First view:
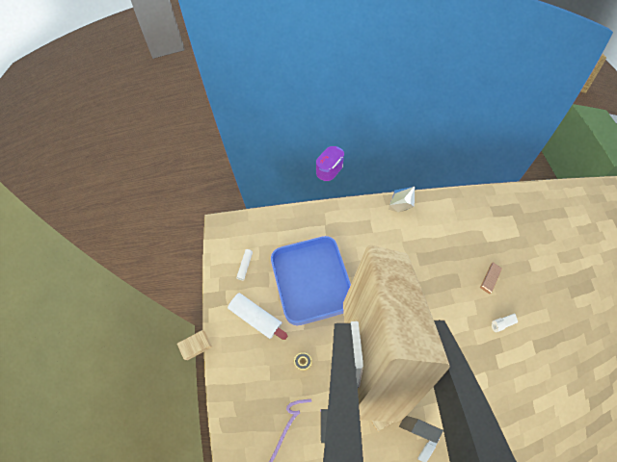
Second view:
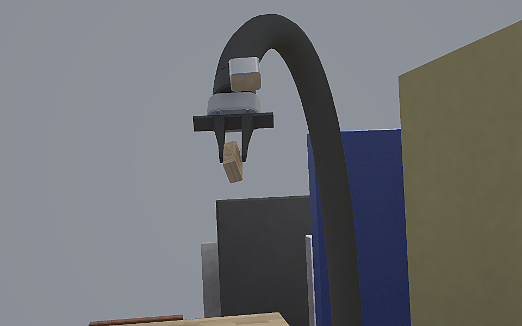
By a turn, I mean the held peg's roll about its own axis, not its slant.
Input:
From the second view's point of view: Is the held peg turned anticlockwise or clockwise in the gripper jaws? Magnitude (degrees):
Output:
Anticlockwise, 15 deg
